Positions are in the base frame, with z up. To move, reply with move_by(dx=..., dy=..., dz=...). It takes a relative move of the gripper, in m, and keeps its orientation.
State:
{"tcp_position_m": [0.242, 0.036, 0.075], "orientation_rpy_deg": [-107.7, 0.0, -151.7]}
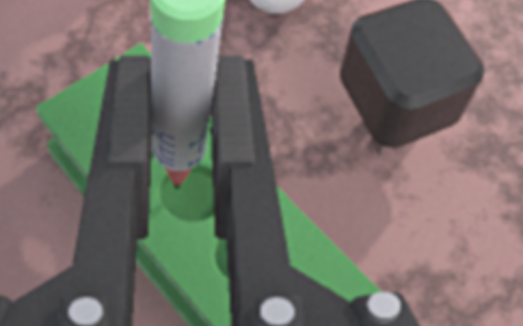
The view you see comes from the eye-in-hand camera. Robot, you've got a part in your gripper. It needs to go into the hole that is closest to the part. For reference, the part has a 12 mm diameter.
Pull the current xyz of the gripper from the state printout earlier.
[0.242, 0.036, 0.075]
